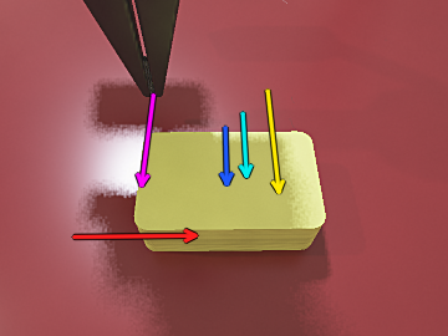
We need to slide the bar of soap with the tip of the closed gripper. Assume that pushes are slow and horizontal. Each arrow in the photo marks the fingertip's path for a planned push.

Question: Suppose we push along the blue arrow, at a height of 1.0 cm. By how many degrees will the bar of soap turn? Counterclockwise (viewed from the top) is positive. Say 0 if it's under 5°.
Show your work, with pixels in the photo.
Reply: The push goes from (225, 127) to (226, 183).
In the photo, it goes mostly down.
The center of mass is at (228, 190).
The push's line passes through the center of mass.
Pushing down, through the center of mass, slides it with almost no turn.
Answer: 0
